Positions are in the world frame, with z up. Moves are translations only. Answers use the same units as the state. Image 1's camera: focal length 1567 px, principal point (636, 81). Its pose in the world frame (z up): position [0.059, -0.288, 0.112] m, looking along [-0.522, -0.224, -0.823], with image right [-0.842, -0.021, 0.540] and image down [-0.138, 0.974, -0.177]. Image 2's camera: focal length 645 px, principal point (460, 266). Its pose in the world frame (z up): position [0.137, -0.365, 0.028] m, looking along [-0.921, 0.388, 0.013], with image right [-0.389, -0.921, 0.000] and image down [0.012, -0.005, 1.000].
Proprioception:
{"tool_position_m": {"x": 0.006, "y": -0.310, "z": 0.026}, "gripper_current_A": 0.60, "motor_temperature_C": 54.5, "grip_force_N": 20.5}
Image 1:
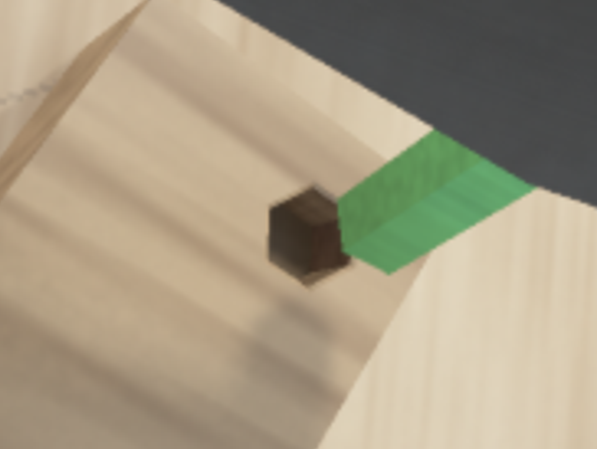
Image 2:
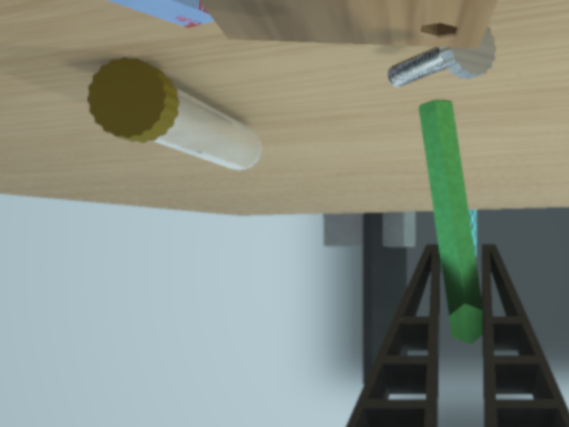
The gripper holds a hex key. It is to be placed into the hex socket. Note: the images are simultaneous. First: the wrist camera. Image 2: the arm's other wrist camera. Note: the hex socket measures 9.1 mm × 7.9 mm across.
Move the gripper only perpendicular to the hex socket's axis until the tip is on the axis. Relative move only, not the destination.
{"x": 0.000, "y": -0.001, "z": 0.000}
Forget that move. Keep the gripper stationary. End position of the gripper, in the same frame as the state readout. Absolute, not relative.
{"x": 0.006, "y": -0.310, "z": 0.026}
